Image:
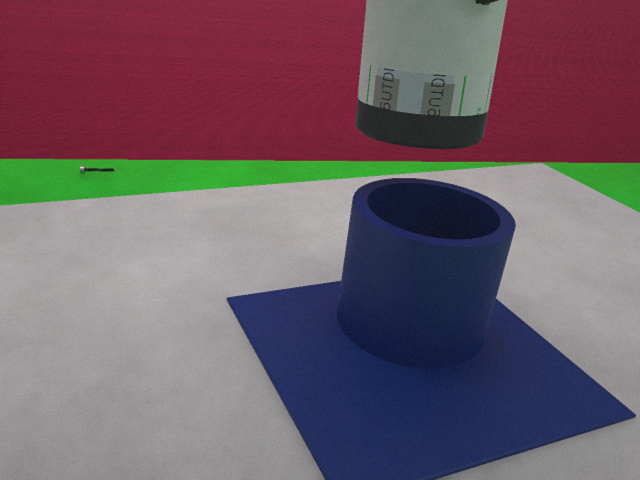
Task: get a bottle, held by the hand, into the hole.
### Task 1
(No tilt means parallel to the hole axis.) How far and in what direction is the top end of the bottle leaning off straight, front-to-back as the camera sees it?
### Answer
4° away from the camera
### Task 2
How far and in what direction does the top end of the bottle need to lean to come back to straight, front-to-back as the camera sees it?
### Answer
4° toward the camera
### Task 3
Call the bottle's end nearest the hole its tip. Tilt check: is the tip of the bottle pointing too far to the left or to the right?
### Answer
right
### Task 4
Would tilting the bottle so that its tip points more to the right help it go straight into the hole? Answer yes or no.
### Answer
no
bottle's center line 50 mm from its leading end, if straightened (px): (438, 19)
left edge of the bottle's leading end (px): (359, 127)
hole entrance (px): (433, 208)
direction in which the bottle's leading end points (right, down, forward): [-0.06, 0.92, 0.38]
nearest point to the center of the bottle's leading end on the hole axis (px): (445, 148)
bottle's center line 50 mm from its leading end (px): (433, 18)
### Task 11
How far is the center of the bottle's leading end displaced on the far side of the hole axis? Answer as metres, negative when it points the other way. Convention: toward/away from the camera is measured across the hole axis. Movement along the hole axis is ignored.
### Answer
0.0146
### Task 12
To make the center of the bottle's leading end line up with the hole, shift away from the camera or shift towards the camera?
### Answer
towards
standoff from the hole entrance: 0.0288 m
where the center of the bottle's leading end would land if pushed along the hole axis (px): (407, 192)
